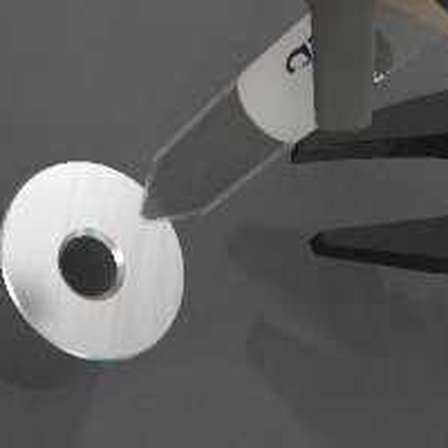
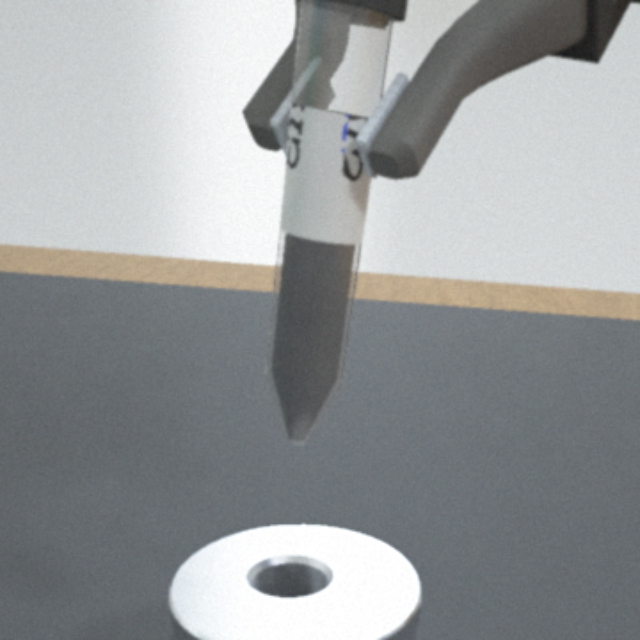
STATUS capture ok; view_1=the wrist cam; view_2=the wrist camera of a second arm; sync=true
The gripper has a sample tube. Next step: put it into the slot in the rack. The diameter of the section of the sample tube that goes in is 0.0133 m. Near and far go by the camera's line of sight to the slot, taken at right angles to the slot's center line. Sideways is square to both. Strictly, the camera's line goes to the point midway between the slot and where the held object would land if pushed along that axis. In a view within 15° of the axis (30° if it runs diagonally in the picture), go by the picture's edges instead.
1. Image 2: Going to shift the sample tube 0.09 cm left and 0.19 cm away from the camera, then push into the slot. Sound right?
Not yet. That move goes the wrong way. Tilt the sample tube's rear end 6° left, pivoting on its tip. Move the sample tube 0.09 cm left and 0.19 cm toward the camera. Then push it straight in.
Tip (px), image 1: (146, 215)
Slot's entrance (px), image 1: (92, 263)
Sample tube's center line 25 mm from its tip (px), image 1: (227, 143)
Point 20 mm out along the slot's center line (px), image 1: (138, 230)
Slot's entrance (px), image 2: (290, 575)
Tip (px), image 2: (296, 441)
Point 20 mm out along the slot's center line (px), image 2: (290, 478)
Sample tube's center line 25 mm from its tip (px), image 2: (312, 303)
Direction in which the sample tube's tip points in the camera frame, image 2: [-0.18, 0.90, 0.41]
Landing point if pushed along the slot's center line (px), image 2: (295, 570)
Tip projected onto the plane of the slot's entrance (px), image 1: (83, 261)

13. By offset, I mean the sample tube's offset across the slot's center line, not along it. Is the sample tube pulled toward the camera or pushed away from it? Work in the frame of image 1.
pulled

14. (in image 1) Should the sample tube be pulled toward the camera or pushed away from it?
pushed
